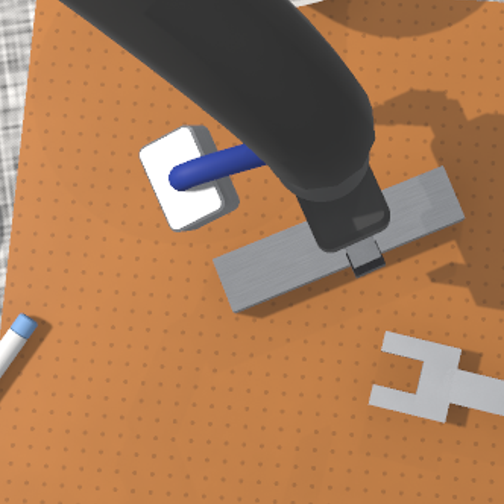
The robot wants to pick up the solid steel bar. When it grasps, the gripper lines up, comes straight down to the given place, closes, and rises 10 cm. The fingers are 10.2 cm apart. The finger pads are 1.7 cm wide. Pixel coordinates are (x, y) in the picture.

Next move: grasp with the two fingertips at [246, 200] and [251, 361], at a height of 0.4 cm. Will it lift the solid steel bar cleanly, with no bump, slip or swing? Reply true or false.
false
